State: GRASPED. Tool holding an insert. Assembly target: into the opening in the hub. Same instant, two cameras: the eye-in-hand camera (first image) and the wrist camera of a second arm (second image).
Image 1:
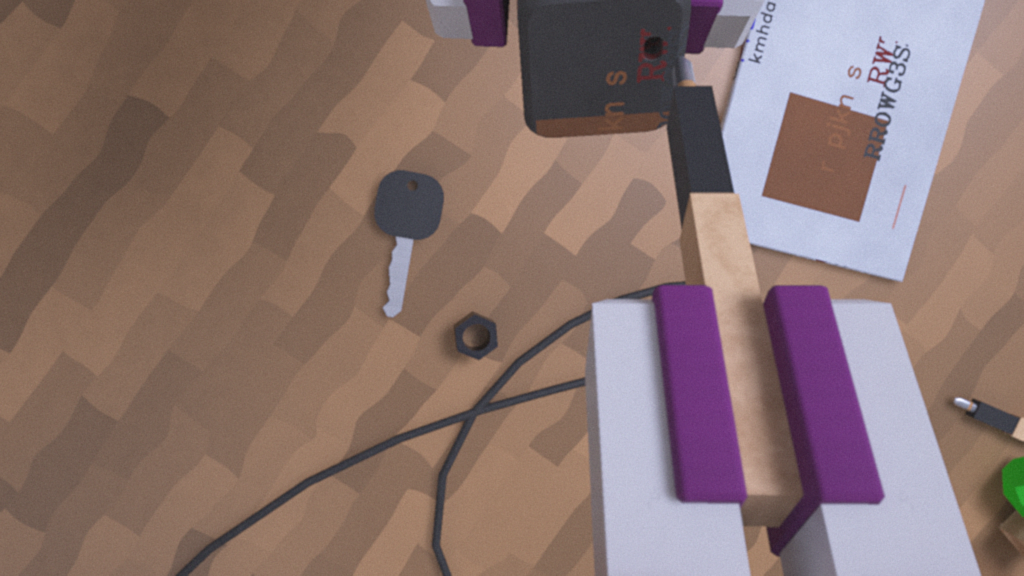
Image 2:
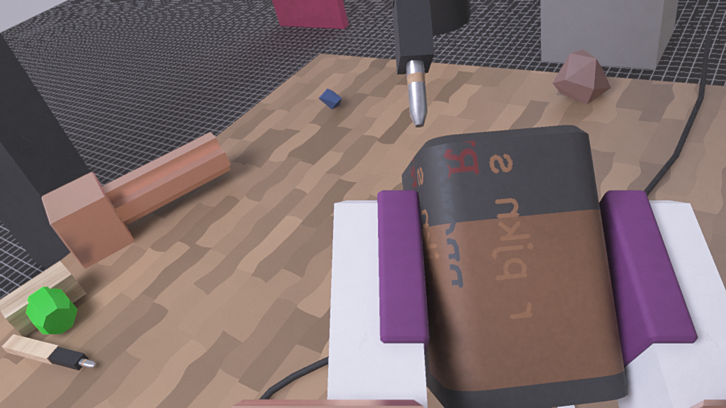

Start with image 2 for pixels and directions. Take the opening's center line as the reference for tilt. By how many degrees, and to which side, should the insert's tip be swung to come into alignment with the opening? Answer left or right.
2 degrees, right
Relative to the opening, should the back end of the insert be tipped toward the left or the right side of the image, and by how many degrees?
Toward the left side, 2 degrees
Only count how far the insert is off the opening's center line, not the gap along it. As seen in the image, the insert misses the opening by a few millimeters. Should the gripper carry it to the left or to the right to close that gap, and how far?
To the right, 3.6 mm
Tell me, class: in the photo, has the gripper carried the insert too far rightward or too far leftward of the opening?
It has carried it too far leftward.
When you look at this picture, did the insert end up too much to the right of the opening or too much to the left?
left
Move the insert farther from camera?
Yes
